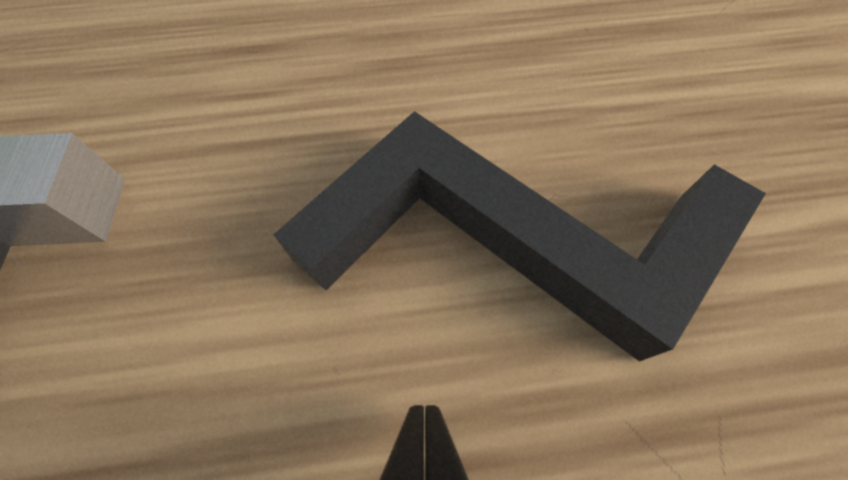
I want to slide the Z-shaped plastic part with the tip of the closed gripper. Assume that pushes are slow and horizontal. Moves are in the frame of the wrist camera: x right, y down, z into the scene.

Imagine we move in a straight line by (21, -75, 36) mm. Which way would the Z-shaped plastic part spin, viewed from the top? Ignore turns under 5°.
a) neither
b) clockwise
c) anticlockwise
b

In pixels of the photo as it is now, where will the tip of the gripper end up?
(486, 142)

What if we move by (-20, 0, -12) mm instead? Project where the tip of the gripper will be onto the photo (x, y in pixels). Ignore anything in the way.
(331, 437)

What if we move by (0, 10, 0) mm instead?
(424, 457)

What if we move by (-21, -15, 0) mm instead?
(340, 352)

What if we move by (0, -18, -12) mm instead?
(424, 356)
